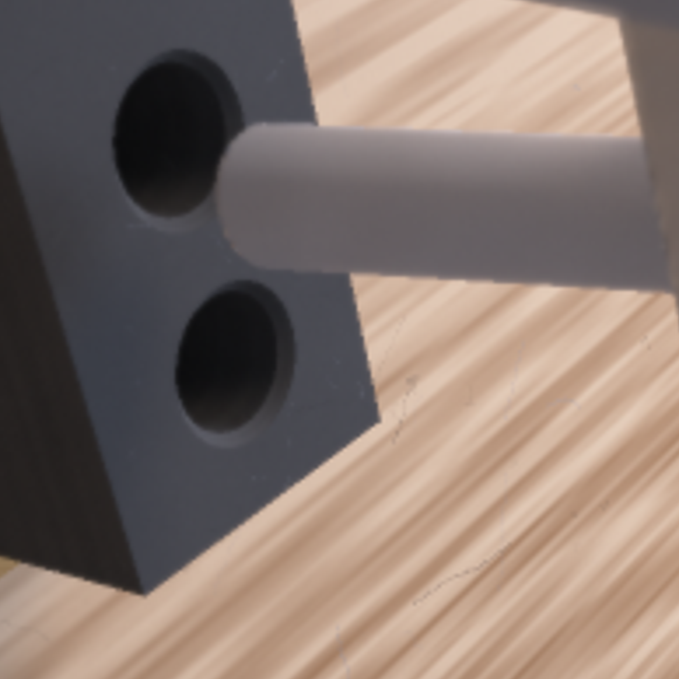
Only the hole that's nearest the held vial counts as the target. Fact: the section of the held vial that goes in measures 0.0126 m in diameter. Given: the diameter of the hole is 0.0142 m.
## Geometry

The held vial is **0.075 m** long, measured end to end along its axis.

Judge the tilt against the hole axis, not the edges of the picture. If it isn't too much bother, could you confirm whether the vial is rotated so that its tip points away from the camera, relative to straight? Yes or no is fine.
No

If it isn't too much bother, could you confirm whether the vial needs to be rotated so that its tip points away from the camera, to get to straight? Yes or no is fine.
Yes

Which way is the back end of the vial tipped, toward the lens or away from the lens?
Away from the lens

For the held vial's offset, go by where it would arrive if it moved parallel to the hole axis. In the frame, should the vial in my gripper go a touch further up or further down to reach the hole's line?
up

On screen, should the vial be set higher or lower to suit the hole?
higher

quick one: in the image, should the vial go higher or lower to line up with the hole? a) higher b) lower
a

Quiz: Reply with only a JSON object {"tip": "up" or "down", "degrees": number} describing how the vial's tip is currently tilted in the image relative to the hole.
{"tip": "down", "degrees": 6}

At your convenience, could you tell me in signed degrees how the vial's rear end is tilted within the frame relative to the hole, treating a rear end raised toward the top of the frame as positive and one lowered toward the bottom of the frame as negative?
+6°

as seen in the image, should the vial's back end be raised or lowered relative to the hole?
it should be lowered.

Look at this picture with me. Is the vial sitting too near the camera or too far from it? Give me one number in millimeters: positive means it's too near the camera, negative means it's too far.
+3.3 mm

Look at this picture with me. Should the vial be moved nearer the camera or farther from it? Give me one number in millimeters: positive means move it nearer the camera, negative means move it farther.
-3.3 mm
